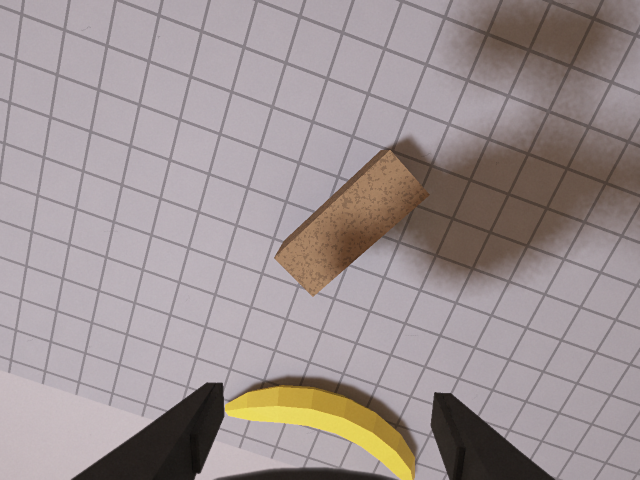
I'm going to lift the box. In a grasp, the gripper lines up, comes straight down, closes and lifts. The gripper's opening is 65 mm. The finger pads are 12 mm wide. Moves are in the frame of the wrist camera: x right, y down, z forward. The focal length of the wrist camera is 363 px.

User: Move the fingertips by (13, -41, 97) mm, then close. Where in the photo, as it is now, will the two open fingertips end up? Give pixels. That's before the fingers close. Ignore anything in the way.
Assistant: (290, 256) and (403, 260)

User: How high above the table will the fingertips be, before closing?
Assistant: 21 mm

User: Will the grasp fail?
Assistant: Yes.

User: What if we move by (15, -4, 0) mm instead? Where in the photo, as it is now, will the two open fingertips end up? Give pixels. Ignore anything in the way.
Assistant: (272, 387) and (480, 396)

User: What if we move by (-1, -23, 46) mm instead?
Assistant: (250, 300) and (398, 306)

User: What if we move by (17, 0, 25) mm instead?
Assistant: (286, 369) and (457, 376)

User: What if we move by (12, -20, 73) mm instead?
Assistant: (284, 297) and (410, 302)

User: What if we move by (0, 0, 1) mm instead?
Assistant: (225, 397) and (430, 407)

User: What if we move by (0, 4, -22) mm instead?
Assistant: (202, 449) and (458, 462)

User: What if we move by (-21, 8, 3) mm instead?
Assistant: (162, 420) and (363, 429)

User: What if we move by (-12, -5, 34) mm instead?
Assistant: (216, 350) and (375, 357)
